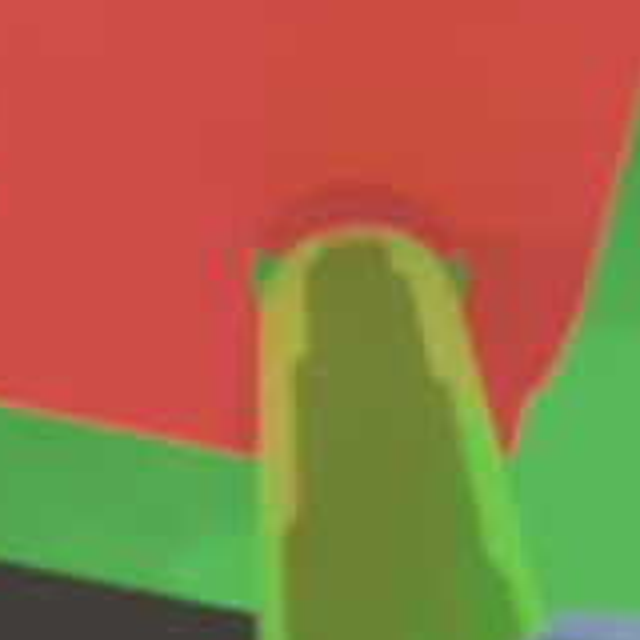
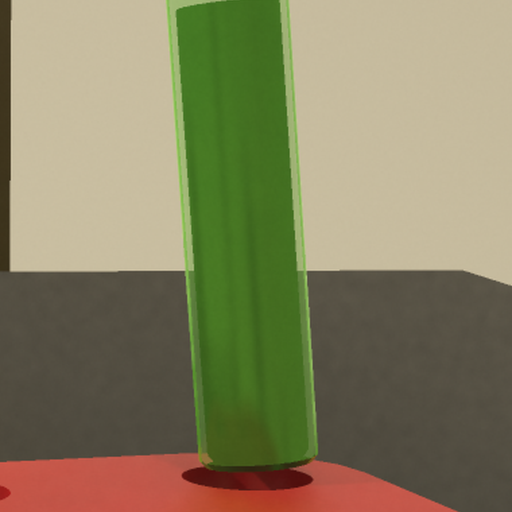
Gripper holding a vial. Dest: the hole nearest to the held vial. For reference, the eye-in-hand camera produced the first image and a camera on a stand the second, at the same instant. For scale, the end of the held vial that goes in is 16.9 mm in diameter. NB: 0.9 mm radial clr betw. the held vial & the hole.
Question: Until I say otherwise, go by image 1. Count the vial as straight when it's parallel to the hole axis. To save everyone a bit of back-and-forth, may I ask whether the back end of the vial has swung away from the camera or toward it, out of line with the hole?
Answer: Toward

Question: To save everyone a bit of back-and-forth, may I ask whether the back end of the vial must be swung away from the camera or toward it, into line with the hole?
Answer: Away

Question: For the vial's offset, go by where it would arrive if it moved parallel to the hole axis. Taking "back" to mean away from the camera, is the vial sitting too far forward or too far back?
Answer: too far back

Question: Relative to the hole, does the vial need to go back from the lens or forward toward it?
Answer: Forward toward the lens, 2.2 mm.

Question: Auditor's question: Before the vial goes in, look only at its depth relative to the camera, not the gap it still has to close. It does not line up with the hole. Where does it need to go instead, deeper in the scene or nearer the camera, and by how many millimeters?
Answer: Nearer the camera, 2.2 mm

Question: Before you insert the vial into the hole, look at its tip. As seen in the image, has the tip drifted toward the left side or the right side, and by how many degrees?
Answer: The left side, 4.2 degrees
